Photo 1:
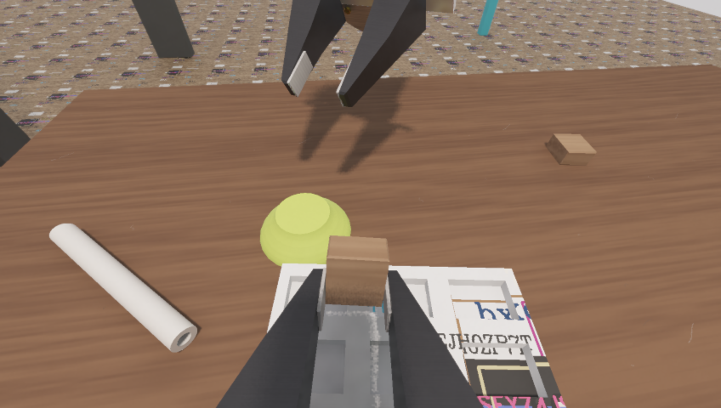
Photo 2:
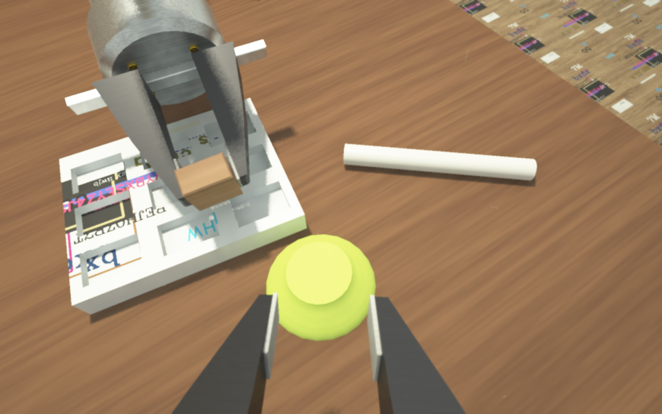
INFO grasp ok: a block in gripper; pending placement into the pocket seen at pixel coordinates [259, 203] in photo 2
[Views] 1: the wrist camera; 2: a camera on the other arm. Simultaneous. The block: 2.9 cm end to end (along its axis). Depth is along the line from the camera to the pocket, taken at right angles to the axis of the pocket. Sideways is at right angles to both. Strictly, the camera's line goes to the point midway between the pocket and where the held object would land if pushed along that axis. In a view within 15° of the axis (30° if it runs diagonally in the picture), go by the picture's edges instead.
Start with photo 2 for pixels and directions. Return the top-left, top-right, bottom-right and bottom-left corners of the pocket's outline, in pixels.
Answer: (228, 199), (278, 180), (290, 207), (238, 227)

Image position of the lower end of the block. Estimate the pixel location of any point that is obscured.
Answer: (217, 191)

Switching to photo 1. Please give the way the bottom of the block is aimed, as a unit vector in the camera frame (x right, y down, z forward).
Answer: [-0.08, 0.85, 0.52]

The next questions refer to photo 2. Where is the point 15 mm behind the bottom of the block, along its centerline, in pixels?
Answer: (210, 182)

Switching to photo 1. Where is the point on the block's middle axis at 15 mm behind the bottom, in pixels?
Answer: (356, 270)

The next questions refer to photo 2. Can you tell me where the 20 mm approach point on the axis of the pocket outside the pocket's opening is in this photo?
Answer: (252, 184)

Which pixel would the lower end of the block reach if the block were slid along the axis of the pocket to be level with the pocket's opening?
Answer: (225, 206)

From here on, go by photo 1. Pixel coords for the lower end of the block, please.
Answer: (353, 293)

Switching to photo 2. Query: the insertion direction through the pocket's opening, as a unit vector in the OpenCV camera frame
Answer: [0.03, 0.51, 0.86]

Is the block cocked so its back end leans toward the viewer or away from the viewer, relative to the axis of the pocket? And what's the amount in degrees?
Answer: 15.8 degrees toward

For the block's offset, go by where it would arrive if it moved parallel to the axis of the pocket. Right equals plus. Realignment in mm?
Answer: 19 mm

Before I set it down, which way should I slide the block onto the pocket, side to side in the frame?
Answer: Right

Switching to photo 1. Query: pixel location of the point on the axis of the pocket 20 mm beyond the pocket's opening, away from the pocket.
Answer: (313, 276)

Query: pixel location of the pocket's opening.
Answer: (317, 294)

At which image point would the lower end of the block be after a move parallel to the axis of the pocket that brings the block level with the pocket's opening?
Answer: (353, 307)

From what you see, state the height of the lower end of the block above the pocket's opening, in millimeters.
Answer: 16

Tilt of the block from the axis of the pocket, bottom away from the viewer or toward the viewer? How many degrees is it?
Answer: 15.2 degrees toward
